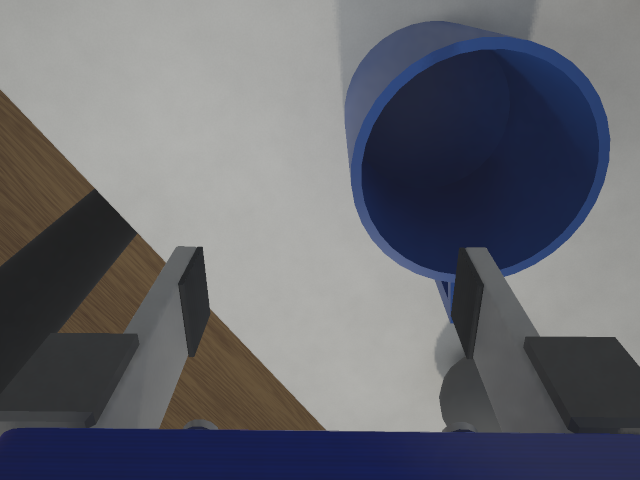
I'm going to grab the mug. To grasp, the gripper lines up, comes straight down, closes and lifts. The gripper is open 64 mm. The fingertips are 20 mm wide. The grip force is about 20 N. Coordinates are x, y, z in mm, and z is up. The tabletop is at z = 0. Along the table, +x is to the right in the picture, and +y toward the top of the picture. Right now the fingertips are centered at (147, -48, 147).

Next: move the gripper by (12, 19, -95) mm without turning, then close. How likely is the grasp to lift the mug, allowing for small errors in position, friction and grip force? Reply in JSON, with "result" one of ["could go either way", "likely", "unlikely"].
{"result": "likely"}
